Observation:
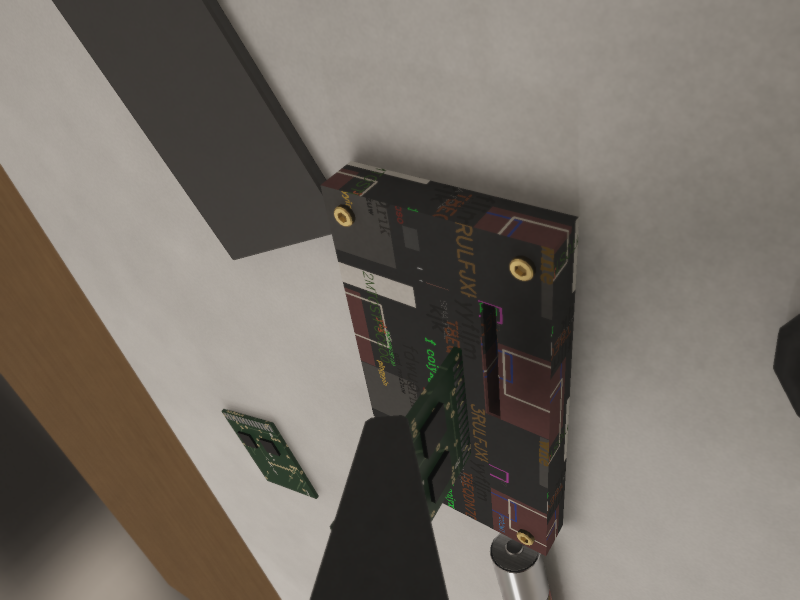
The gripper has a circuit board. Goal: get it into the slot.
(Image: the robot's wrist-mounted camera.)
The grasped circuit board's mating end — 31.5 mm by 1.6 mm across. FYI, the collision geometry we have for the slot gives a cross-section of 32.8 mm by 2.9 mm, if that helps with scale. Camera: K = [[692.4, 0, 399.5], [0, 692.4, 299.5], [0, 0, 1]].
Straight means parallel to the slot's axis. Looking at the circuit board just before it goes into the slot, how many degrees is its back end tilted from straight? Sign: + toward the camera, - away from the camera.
+2°

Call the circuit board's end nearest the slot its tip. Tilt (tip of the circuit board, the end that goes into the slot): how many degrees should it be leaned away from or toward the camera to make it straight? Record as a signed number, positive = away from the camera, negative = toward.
-2°

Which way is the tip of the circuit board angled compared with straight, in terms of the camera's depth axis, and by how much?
Away from the camera, 2°

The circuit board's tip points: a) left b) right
a

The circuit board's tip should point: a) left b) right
b
